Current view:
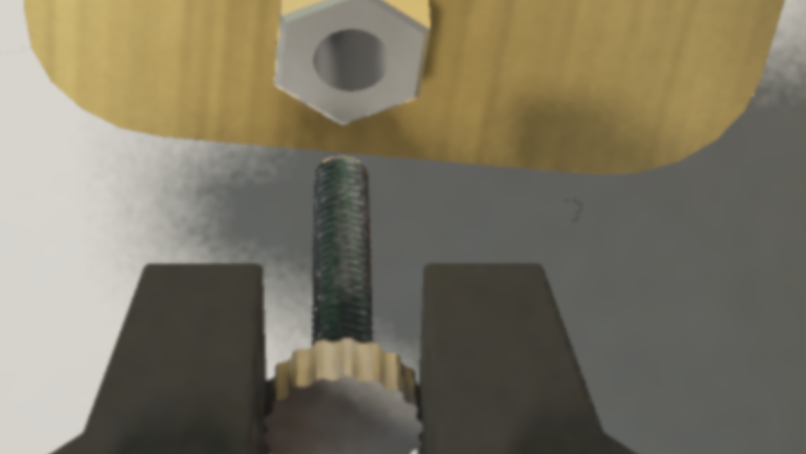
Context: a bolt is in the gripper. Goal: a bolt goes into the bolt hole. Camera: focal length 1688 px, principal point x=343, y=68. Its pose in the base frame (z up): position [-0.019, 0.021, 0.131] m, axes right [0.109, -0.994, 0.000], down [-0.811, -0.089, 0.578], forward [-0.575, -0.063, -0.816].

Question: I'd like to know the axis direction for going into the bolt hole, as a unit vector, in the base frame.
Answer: [0.00, 0.00, -1.00]
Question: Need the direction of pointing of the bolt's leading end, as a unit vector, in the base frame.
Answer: [0.01, 0.01, -1.00]
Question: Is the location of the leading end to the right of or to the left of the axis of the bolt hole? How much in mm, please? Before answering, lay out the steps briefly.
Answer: Leading end at x=341, y=176, bolt hole at x=351, y=60
Gap along the axis ≈ 5.4 mm
Pushed straight in, it lands at x=341, y=129
Its miss has a component of 10.3 px to the left
Scale that way ≈ 13.79 px/mm
Offset = 10.3 / 13.79 = 0.7 mm
Answer: 0.7 mm left
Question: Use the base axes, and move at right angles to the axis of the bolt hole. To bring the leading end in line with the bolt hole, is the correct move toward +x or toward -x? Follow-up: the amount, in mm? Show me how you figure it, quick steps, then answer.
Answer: Move to the right ≈ 0.7 mm, along [0.11, -0.99, 0.00]
Move away from the viewer ≈ -6.2 mm, along [-0.99, -0.11, 0.00]
x: 0.7 × 0.11 + -6.2 × -0.99 = 6.2 mm
Answer: 6.2 mm +x
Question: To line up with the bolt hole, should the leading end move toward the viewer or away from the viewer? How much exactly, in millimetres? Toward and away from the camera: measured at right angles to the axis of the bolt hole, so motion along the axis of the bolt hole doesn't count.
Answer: 6.2 mm toward
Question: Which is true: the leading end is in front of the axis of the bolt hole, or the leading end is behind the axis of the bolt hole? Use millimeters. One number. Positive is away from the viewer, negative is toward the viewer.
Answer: +6.2
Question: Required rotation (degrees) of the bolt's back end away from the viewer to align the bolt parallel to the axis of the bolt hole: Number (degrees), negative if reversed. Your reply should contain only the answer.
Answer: -1
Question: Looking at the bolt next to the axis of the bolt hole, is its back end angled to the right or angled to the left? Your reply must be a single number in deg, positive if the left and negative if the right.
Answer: 0
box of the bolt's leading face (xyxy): [313, 154, 368, 196]
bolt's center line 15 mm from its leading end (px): x=342, y=326
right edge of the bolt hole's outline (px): x=389, y=60
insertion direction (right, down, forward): [0.00, -0.58, 0.82]
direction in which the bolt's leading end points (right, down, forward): [-0.01, -0.59, 0.81]
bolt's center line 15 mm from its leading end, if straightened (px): x=340, y=324
